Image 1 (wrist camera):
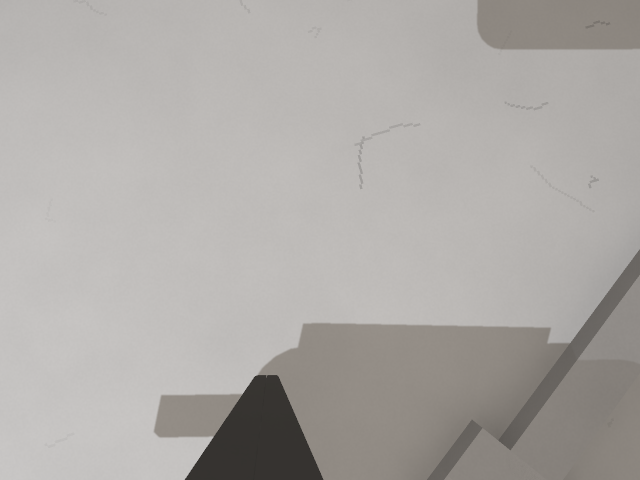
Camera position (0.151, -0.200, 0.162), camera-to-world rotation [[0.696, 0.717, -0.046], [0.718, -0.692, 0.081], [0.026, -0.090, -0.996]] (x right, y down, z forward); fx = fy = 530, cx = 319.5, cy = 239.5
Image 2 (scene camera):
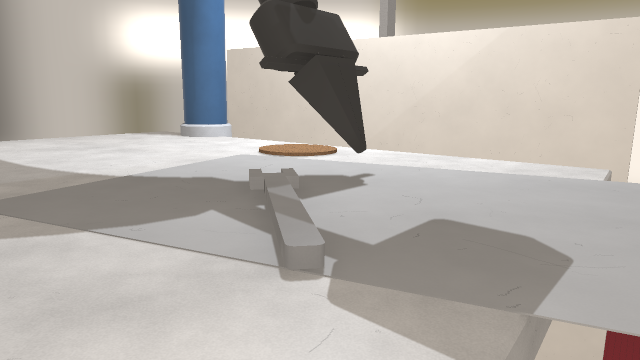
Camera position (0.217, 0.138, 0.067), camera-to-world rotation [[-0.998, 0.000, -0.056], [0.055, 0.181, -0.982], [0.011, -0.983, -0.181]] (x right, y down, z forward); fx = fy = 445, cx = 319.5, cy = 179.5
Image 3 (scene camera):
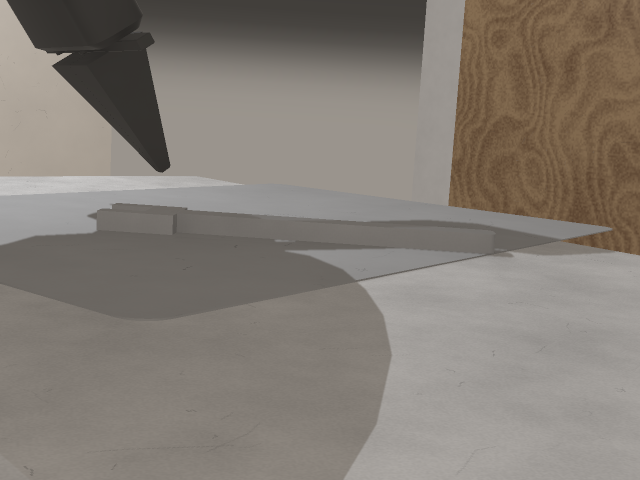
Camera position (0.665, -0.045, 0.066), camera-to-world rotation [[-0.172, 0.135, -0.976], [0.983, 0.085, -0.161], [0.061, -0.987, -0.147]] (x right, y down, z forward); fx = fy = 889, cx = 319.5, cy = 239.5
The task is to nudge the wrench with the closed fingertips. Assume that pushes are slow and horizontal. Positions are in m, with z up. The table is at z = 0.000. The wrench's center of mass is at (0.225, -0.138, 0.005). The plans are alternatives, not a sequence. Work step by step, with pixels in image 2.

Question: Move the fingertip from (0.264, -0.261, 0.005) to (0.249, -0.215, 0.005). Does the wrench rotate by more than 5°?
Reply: Center of mass: (281, 198)
Path: (242, 167) to (254, 176)
Looking along the push, its line passes 0.001 m left of the center of mass.
That leaves almost no lever to turn it.
Answer: No

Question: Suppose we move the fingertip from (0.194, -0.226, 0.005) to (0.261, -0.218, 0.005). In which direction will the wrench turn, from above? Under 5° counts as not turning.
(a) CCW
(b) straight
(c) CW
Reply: Center of mass: (281, 198)
Path: (322, 174) to (239, 176)
Looking along the push, its line passes 0.083 m right of the center of mass.
Pushing on the right turns it counterclockwise.
Answer: a

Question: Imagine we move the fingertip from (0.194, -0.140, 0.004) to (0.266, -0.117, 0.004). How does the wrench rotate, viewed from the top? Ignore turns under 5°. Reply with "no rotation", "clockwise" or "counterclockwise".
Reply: Center of mass: (281, 198)
Path: (330, 198) to (210, 207)
Looking along the push, its line passes 0.008 m left of the center of mass.
Pushing on the left turns it clockwise.
Answer: clockwise

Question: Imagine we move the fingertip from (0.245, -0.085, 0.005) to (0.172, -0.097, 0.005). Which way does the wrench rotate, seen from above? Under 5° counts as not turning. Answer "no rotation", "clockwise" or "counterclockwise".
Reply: Center of mass: (281, 198)
Path: (240, 221) to (376, 214)
Looking along the push, its line passes 0.050 m right of the center of mass.
Pushing on the right turns it counterclockwise.
Answer: counterclockwise
